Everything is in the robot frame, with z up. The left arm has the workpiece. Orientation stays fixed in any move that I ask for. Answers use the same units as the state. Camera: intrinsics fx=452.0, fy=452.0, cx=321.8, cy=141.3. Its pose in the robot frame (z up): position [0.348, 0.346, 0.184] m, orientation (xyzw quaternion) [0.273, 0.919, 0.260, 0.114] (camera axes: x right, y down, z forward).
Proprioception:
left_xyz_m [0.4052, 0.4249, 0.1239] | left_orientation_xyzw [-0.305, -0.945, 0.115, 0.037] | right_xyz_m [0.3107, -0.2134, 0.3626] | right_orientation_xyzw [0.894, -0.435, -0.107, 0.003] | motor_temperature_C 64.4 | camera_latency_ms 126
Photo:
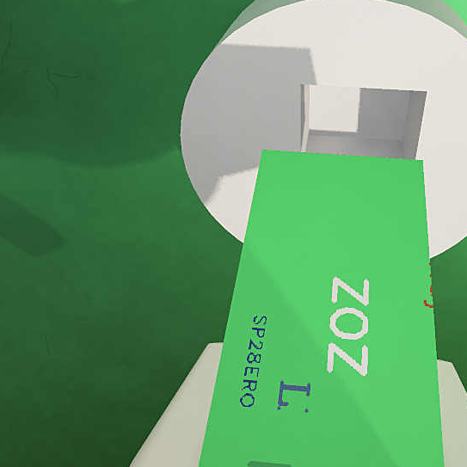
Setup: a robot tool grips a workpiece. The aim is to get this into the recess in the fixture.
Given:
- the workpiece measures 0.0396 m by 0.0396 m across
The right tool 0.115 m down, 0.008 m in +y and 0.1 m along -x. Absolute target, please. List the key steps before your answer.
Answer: Now at [0.3107, -0.2134, 0.3626]
Move by [-0.1000, 0.0080, -0.1150]
x: 0.3107 - 0.1000 = 0.2107
y: -0.2134 + 0.0080 = -0.2054
z: 0.3626 - 0.1150 = 0.2476
=> [0.2107, -0.2054, 0.2476]
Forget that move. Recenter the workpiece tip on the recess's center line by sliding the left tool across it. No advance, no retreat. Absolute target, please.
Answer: [0.4063, 0.4371, 0.1239]
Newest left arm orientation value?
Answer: [-0.305, -0.945, 0.115, 0.037]
